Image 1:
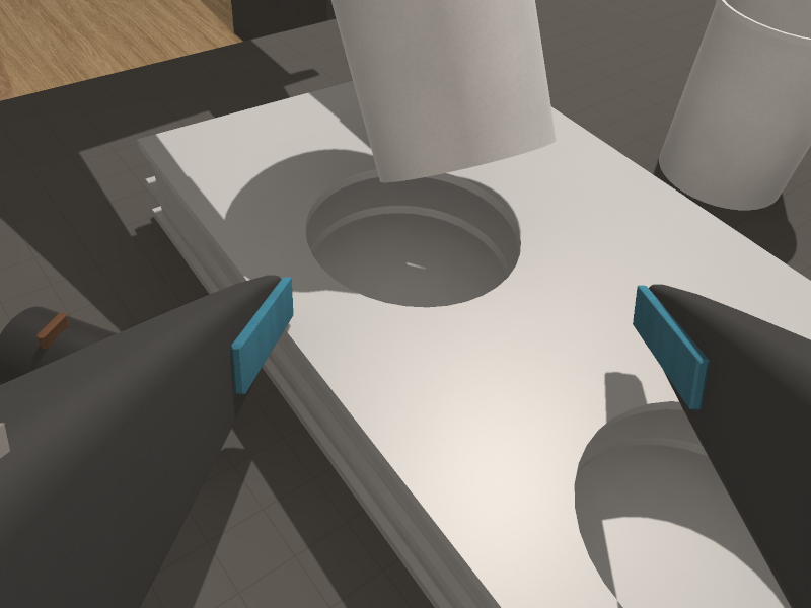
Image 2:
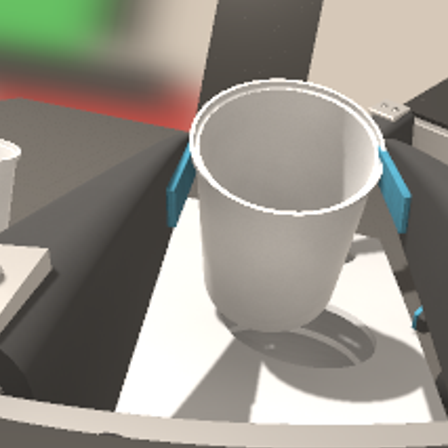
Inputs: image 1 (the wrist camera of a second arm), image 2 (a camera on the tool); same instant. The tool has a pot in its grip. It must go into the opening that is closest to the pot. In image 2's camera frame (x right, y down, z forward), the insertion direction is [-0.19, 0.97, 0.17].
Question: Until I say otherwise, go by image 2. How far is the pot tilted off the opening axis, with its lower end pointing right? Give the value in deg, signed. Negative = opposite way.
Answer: 1
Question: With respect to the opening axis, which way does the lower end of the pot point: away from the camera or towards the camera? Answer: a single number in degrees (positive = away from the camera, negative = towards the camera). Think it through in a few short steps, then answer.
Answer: If it were straight, the pot would be seen about 69° from end-on
It's seen about 34° from end-on
Its top leans 69 - 34 = 35° towards the camera, so its lower end points away from the camera
Answer: 35
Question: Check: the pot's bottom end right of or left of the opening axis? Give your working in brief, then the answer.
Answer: Lower end at (269, 274), opening at (299, 325)
Gap along the axis ≈ 17.2 mm
Pushed straight in, it lands at (259, 317)
Its miss has a component of 41.1 px left
Scale that way ≈ 2.78 px/mm
Offset = 41.1 / 2.78 = 14.8 mm
Answer: left
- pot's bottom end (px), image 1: (466, 160)
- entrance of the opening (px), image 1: (414, 229)
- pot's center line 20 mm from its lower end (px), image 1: (449, 81)
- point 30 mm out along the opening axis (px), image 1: (425, 132)
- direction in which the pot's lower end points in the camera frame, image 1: [0.23, 0.94, 0.25]
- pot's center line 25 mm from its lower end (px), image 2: (276, 230)
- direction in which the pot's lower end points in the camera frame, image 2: [-0.04, 0.71, 0.70]
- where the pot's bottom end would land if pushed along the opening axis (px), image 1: (457, 212)
